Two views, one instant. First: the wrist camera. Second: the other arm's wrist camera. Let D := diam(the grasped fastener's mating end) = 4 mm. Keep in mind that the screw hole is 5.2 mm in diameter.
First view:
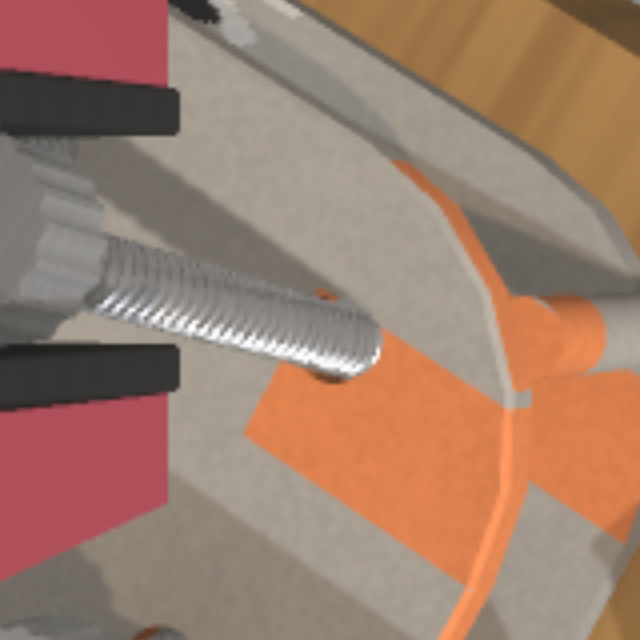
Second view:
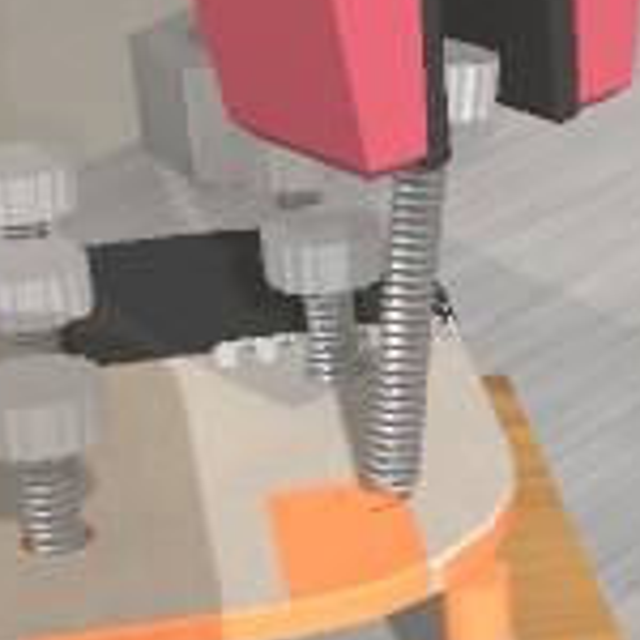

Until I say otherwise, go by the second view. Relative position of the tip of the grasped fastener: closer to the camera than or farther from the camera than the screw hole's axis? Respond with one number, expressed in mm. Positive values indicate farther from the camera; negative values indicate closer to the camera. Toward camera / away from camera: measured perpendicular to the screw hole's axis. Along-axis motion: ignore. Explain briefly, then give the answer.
The second view: leading end at (392, 483), screw hole at (375, 493)
The first view: leading end at (354, 344), screw hole at (332, 339)
Let g be the gap along the axis, d the offset away from the second view's camera, and s the offset to the right in the second view
s ≈ 1.3 mm
In the second view it looks 0.6 mm out along the axis: 0.89 g + 0.45 d = 0.6
In the first view it looks 0.4 mm across the axis (down is positive): -0.65 d - 0.76 s = 0.4
Solving: g = 1.8 mm, d = -2.1 mm
Final answer: -2.1
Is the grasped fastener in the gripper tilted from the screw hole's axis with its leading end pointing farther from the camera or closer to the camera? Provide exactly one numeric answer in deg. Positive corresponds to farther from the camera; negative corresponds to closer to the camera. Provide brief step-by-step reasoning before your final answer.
If it were straight, the grasped fastener would be seen about 63° from end-on
It's seen about 70° from end-on
Its tail end leans 70 - 63 = 7° farther from the camera, so its leading end points closer to the camera
Final answer: -7
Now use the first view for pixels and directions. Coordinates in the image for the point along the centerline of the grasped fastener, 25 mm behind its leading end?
(59, 262)
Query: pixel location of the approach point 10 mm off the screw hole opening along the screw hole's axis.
(226, 347)
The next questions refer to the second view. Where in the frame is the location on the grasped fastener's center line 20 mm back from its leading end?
(415, 217)
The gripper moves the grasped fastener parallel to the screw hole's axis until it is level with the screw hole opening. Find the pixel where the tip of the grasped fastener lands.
(394, 505)
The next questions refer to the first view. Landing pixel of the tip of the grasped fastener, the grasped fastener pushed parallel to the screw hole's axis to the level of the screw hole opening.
(371, 343)
